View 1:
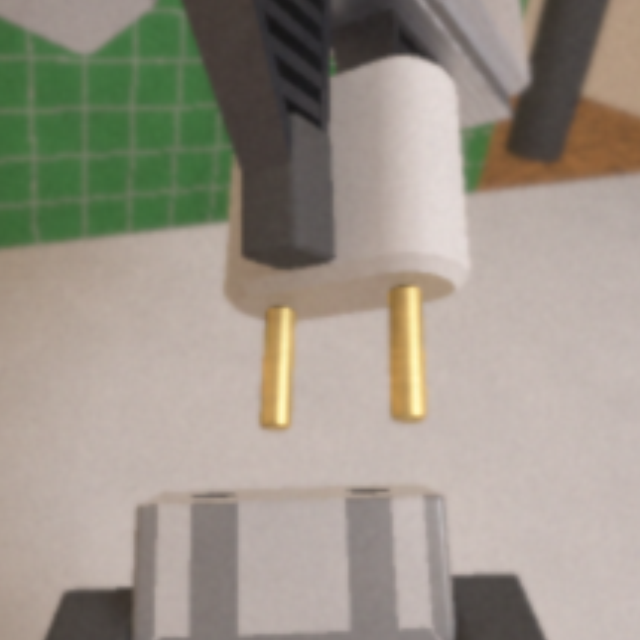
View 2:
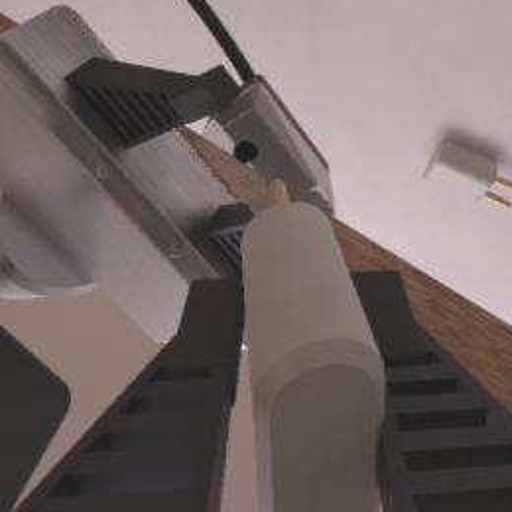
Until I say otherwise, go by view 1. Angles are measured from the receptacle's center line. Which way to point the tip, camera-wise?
Away from the camera.

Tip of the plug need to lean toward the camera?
No

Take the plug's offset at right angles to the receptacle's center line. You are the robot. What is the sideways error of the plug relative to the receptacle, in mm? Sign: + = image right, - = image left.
+6.1 mm

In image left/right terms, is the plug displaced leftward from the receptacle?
No

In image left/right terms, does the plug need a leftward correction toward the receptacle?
Yes

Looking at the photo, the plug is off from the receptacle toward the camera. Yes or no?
Yes

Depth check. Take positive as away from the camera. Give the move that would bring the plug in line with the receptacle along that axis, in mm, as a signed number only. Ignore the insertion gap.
+1.7

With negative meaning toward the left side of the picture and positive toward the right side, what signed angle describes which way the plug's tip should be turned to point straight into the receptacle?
+3°
